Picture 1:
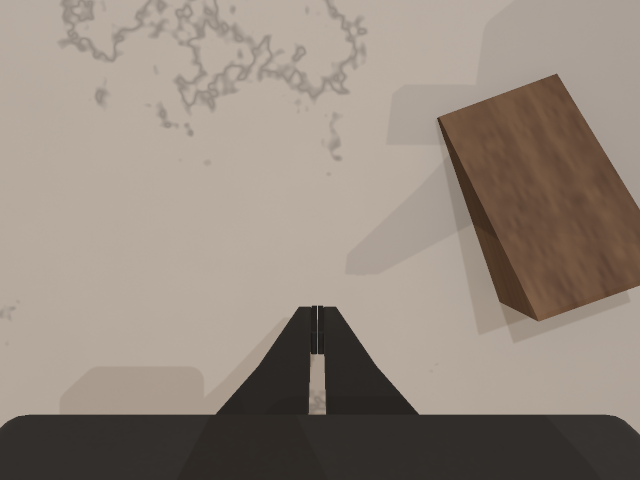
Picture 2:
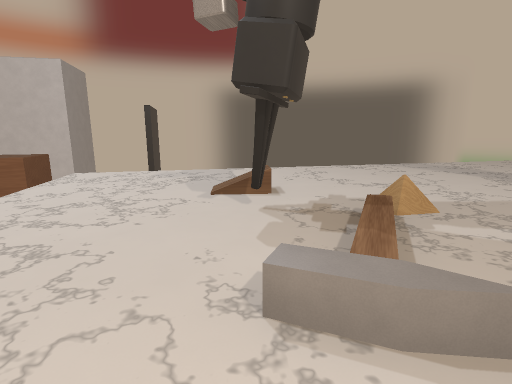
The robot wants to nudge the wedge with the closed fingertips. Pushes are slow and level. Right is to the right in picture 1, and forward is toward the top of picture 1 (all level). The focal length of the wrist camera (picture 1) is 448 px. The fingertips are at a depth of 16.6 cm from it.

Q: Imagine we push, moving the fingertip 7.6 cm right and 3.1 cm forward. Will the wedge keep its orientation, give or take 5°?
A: Yes

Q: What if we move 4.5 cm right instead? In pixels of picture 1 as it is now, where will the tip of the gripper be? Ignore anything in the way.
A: (438, 314)
